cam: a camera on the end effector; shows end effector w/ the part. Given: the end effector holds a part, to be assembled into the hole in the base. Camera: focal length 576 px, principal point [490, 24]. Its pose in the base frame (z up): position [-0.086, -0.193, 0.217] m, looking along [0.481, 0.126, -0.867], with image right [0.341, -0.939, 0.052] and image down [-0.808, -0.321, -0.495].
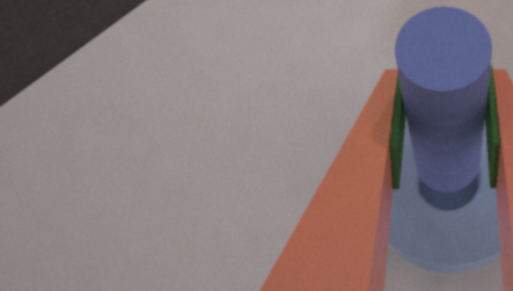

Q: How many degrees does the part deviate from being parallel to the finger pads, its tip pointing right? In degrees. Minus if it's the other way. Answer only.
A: +1
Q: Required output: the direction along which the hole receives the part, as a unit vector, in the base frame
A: [0.00, 0.00, -1.00]
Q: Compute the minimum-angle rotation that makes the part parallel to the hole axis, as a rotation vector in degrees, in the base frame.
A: [1, -2, 0]
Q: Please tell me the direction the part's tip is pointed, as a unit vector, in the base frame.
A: [-0.04, -0.02, -1.00]
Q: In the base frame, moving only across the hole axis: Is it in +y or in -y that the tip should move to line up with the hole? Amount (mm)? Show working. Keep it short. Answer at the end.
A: Move right ≈ 0.1 mm, along [0.34, -0.94, 0.00]
Move down in the image ≈ 0.9 mm, along [-0.94, -0.34, 0.00]
y: 0.1 × -0.94 + 0.9 × -0.34 = -0.4 mm
Final answer: -y, 0.4 mm
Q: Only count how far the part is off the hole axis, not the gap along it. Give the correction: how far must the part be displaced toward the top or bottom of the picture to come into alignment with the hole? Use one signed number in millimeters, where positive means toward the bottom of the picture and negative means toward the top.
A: +0.9 mm
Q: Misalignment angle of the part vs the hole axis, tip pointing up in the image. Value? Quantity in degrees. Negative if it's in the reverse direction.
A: -3
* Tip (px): [447, 159]
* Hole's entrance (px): [448, 177]
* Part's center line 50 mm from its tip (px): [445, 82]
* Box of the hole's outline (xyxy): [417, 146, 480, 209]
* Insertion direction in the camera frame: [-0.05, 0.49, 0.87]
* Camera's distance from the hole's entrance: 18.8 cm
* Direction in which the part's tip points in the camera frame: [-0.05, 0.53, 0.84]
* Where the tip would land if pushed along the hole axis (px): [448, 174]
